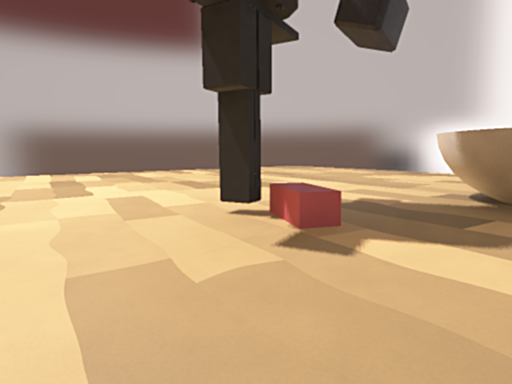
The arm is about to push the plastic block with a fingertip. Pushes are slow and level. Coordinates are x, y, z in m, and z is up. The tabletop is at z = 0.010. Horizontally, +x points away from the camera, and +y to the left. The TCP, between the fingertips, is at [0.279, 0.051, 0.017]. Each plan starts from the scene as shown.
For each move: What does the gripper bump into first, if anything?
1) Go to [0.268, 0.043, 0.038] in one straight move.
Nothing
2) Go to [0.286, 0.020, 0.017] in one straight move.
The plastic block
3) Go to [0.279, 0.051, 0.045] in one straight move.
Nothing
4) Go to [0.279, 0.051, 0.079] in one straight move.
Nothing
